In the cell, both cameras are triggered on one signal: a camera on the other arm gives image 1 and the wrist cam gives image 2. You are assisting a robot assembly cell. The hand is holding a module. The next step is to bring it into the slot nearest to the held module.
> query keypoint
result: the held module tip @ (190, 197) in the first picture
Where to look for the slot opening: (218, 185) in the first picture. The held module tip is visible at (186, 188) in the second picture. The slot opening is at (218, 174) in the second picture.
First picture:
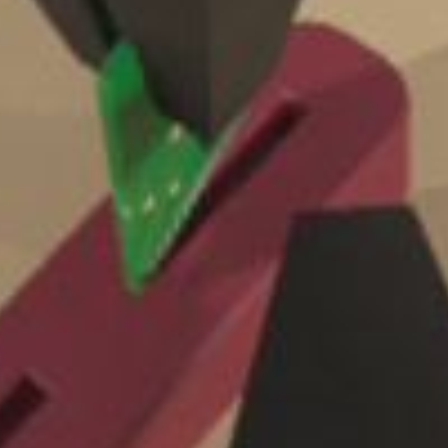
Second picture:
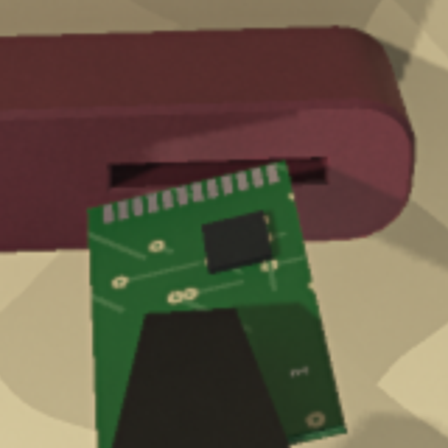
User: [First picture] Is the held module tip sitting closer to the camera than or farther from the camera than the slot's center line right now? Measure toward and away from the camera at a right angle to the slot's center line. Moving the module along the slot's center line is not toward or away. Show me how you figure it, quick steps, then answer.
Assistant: The first picture: tip at (190, 197), slot at (218, 185)
The second picture: tip at (186, 188), slot at (218, 174)
Let g be the gap along the axis, d the offset away from the first picture's camera, and s the offset to the right in the first picture
s ≈ -3.6 mm
In the first picture it looks -0.7 mm out along the axis: 0.48 g + 0.88 d + 0.02 s = -0.7
In the second picture it looks 1.5 mm out along the axis: 0.55 g - 0.6 d + 0.57 s = 1.5
Solving: g = 3.6 mm, d = -2.7 mm
Final answer: closer

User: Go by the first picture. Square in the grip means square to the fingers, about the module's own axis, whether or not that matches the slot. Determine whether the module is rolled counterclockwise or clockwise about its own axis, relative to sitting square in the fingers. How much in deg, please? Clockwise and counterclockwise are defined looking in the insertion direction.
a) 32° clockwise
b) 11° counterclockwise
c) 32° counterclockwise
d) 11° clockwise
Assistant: b

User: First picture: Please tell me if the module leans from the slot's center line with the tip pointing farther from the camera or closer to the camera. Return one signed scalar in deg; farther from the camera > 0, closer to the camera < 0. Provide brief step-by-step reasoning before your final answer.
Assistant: If it were straight, the module would be seen about 29° from end-on
It's seen about 27° from end-on
Its tail end leans 29 - 27 = 2° closer to the camera, so its tip points farther from the camera
Final answer: 2

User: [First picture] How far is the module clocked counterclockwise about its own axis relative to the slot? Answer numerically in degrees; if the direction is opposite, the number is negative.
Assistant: 13
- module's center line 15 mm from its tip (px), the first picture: (185, 133)
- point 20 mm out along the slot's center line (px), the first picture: (201, 97)
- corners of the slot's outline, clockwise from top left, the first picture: (284, 93), (308, 109), (150, 282), (125, 264)
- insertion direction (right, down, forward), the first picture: [0.01, 0.42, 0.91]
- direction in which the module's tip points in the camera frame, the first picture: [-0.07, 0.41, 0.91]
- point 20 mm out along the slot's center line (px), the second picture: (228, 264)
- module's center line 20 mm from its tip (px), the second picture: (200, 291)
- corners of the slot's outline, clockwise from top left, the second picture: (109, 165), (327, 158), (326, 182), (111, 189)
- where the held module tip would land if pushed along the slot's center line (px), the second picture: (185, 174)
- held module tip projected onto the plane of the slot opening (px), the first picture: (193, 210)

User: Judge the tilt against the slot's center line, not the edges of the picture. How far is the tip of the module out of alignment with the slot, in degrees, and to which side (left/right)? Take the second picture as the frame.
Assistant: 2 degrees, left
